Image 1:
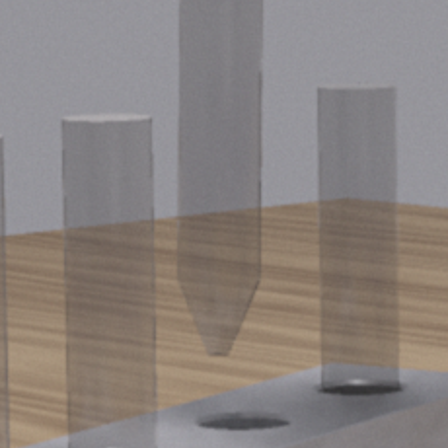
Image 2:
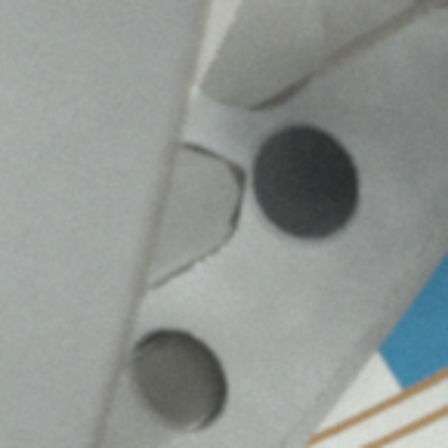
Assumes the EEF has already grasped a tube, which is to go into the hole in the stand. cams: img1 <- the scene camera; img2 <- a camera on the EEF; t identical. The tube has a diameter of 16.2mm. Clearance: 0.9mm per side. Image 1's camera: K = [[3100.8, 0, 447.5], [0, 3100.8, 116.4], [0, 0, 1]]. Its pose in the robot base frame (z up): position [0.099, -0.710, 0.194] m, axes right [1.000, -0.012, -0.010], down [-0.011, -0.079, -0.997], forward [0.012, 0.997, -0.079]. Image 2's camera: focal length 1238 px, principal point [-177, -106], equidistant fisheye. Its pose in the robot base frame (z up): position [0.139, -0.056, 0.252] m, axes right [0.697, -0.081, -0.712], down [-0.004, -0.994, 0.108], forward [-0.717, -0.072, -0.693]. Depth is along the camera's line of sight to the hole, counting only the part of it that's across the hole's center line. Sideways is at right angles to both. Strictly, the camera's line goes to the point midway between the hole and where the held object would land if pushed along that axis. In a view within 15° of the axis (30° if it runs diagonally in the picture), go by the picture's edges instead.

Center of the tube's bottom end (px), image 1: [218, 354]
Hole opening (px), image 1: [244, 420]
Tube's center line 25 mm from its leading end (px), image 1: [219, 226]
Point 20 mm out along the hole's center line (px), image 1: [243, 318]
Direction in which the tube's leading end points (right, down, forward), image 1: [-0.01, 1.00, 0.01]
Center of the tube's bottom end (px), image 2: [234, 176]
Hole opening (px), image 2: [301, 185]
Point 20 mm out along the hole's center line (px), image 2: [241, 229]
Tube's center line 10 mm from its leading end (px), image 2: [202, 193]
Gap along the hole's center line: 12.2 mm
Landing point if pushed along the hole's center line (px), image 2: [270, 152]
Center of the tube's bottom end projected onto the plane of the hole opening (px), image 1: [219, 417]

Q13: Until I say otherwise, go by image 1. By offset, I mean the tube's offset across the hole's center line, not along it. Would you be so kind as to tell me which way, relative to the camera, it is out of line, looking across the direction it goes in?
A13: Away from the camera

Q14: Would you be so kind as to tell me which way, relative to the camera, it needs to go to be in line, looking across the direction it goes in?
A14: Toward the camera

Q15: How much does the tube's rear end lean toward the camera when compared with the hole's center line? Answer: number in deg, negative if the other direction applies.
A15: -4

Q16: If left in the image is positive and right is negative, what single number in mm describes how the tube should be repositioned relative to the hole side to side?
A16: -4.9 mm

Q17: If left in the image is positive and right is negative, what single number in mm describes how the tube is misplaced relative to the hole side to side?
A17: +4.9 mm

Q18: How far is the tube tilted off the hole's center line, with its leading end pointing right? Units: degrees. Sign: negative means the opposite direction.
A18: -1
